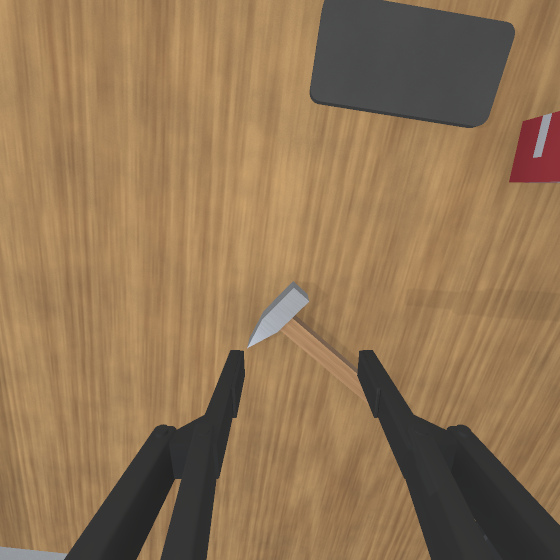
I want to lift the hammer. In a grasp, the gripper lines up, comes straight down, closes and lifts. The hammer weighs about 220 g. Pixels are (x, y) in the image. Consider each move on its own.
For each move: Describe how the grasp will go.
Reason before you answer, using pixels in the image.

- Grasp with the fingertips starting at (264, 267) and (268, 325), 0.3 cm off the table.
Way in: a finger hits the hammer at (259, 334).
Answer: A finger hits the hammer on the way in.

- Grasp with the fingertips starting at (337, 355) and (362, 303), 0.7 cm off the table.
Way in: a finger hits the hammer at (344, 362).
Answer: A finger hits the hammer on the way in.
